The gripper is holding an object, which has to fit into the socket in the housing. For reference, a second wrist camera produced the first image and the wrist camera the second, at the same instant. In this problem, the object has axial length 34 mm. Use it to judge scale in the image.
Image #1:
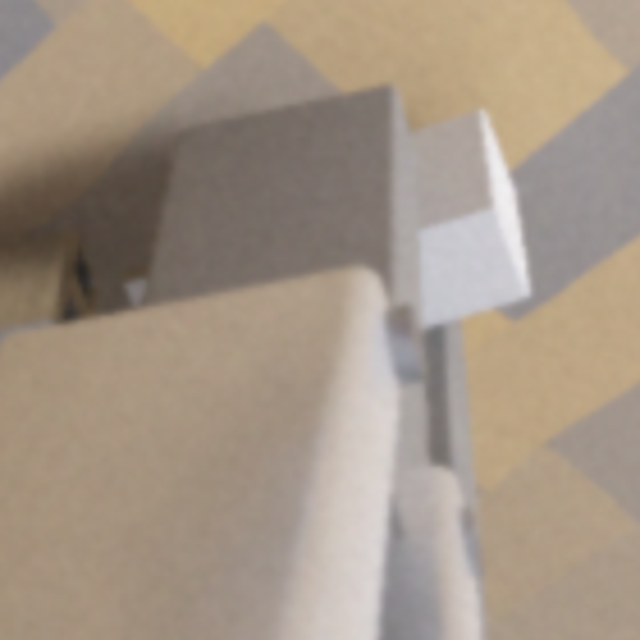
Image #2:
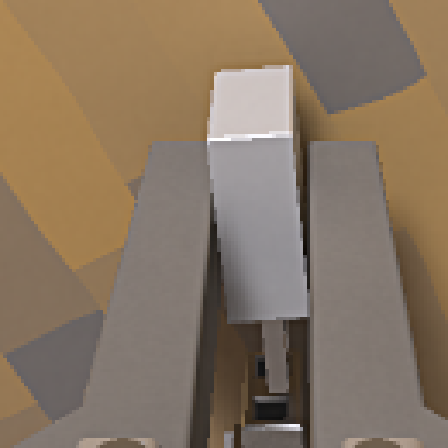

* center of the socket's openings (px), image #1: x=80, y=303
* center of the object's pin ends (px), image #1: x=126, y=312
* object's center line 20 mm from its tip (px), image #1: x=345, y=248
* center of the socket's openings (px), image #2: x=272, y=386
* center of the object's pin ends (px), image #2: x=279, y=364
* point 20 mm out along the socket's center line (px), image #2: x=265, y=239
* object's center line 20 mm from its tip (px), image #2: x=263, y=214
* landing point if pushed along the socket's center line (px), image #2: x=281, y=393
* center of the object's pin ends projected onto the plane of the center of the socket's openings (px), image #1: x=82, y=322
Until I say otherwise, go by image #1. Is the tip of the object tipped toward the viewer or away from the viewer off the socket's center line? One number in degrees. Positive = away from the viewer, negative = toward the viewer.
1
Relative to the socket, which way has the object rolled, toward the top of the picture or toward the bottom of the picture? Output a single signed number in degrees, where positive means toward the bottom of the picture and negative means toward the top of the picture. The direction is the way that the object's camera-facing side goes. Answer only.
0
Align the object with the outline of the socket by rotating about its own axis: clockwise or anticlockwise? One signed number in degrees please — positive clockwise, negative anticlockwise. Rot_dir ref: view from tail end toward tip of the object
0
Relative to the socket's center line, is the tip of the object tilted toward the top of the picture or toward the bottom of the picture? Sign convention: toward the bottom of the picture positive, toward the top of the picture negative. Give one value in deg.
3
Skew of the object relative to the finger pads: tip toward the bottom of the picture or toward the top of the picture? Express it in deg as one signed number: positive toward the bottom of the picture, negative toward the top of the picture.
5
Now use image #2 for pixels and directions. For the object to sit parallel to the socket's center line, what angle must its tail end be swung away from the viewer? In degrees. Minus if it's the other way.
-1
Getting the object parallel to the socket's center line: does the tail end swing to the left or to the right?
right
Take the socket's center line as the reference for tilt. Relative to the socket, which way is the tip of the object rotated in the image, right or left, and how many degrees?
Right, 3 degrees
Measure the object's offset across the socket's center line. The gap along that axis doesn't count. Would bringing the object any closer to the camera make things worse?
Yes
